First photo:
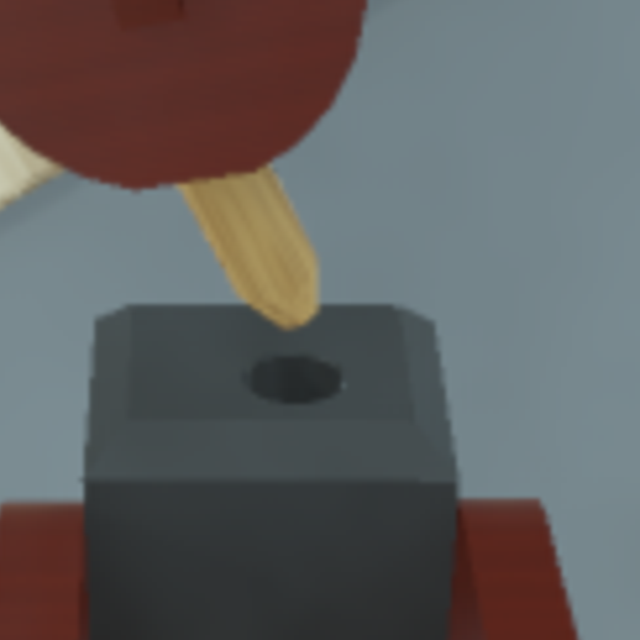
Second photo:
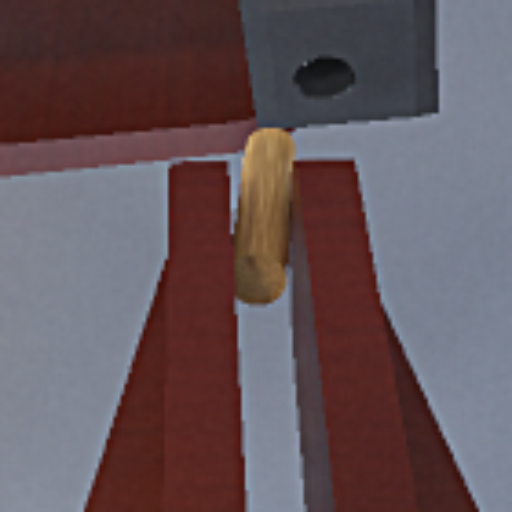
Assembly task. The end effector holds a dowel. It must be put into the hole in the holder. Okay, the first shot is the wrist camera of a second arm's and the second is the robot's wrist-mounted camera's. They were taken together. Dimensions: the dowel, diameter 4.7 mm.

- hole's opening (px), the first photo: x=294, y=376
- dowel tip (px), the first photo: x=298, y=315
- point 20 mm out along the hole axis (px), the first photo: x=301, y=42
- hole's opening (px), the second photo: x=325, y=79
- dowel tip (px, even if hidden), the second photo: x=272, y=138
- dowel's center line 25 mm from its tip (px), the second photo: x=258, y=265
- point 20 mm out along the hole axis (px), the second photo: x=338, y=246
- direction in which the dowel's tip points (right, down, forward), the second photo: [0.02, -0.53, 0.85]
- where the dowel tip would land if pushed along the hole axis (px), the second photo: x=269, y=83
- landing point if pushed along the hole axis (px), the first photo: x=295, y=425
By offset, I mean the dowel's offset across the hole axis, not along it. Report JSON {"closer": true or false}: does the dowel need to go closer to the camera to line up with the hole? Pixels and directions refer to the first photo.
{"closer": false}
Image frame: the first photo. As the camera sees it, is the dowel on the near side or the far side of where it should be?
the near side
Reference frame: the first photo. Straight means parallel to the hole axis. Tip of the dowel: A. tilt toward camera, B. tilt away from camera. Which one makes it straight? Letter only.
A
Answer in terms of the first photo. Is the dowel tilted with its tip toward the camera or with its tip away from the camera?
It's tilted 4° with its tip away from the camera.
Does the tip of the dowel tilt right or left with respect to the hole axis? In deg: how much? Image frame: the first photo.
right, 26 degrees
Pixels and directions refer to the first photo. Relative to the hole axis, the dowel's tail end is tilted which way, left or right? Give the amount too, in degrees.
left, 26 degrees
